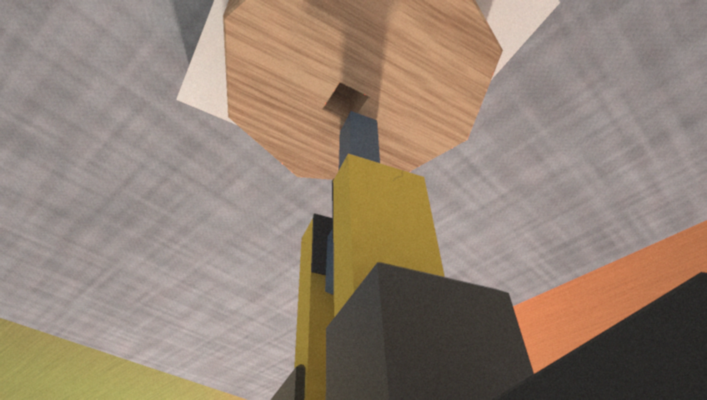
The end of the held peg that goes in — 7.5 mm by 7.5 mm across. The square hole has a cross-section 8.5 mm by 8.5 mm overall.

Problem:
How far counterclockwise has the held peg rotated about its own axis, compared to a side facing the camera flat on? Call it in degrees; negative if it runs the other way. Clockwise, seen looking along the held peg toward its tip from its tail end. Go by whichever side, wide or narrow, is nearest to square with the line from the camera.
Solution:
-24.8
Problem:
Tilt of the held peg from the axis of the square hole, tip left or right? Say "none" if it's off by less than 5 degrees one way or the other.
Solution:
none
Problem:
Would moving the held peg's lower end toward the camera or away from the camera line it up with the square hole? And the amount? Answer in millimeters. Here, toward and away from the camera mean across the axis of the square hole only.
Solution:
Toward, 7.2 mm
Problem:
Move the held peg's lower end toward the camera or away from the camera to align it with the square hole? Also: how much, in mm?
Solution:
Toward, 7.2 mm
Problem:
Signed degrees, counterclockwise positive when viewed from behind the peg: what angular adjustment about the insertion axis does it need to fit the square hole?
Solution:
-7.4
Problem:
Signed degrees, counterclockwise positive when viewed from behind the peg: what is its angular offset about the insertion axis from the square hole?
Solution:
+7.4
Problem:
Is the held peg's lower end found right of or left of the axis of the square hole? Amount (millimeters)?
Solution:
Right, 2.8 mm
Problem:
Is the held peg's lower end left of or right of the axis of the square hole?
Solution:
Right
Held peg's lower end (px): (358, 126)
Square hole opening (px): (345, 103)
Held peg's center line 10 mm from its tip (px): (358, 150)
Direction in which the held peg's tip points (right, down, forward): [-0.01, -0.71, 0.71]
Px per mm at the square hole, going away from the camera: 3.4
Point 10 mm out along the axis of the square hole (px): (347, 126)
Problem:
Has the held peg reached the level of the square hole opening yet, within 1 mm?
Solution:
Yes
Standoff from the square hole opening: 0.3 mm
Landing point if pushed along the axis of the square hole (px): (358, 125)
